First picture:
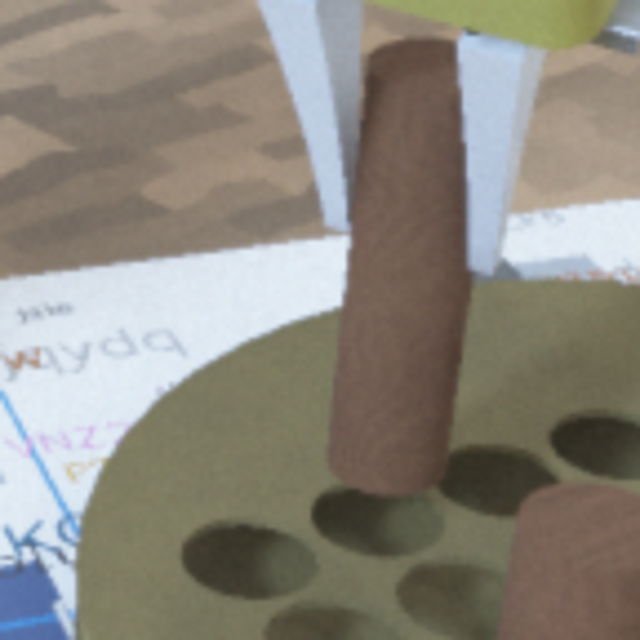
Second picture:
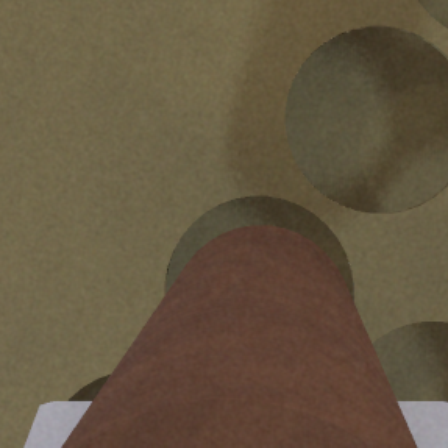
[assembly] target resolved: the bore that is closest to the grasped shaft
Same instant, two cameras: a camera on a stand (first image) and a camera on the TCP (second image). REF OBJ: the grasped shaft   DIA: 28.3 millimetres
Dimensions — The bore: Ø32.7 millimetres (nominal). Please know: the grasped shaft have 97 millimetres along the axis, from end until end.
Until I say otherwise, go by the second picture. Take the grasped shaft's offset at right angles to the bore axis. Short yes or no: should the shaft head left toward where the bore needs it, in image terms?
Yes
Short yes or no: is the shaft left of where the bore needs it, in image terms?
No
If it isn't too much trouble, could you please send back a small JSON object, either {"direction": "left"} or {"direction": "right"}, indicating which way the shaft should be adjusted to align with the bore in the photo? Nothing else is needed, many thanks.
{"direction": "left"}
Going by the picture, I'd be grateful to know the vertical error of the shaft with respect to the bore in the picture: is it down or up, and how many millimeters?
Down, 1 mm
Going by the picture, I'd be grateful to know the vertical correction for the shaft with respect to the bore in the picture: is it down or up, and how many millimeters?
Up, 1 mm
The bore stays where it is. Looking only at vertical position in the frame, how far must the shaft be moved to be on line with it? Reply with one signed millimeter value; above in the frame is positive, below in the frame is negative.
+1 mm
